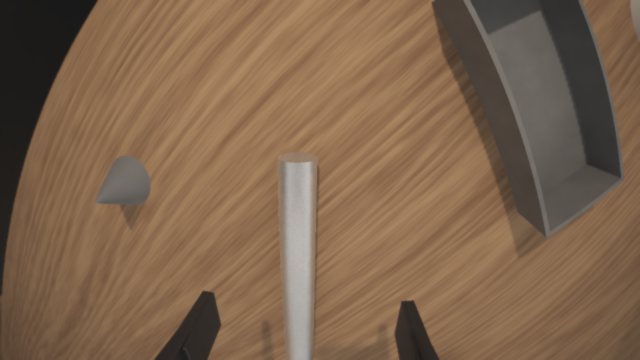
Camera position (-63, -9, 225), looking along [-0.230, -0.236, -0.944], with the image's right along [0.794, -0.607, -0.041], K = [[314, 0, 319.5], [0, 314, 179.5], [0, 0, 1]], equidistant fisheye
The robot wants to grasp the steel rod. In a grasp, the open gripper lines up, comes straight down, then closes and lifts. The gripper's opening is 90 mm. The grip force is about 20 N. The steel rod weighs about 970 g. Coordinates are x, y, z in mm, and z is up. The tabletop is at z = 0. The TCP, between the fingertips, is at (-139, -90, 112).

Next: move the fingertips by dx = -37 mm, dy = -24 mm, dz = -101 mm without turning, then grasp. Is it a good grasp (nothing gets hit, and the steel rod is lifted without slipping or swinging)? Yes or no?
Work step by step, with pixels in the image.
Open fingertips: (245, 264) and (353, 269)
Their height above the table: 12 mm
Way in: clear.
The fingers overlap it by 16 mm from their tips.
Width at the pads: 28 mm
Once gripped, the pads press on it head-on.
Weight: about 970 g
Center of mass: (297, 276), 7 mm horizontally from the middle of where it's gripped
The pads can hold that.
Answer: Yes
